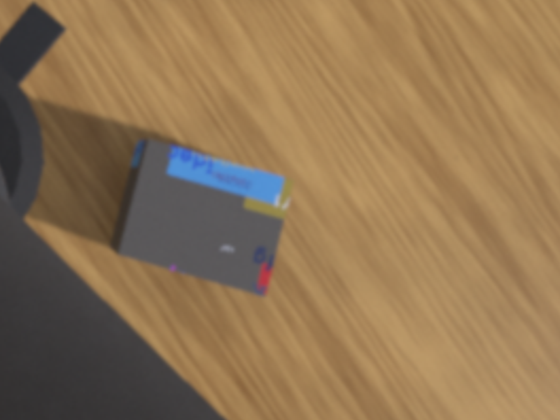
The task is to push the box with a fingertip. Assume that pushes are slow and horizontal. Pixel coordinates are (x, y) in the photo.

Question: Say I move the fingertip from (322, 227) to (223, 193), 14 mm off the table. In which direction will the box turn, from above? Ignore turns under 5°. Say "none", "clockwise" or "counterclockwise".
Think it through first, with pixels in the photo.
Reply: In the photo, it goes mostly left.
The center of mass is at (198, 215).
The push's line passes above the center of mass.
Pushing left, above the center of mass, turns it counterclockwise.
Answer: counterclockwise
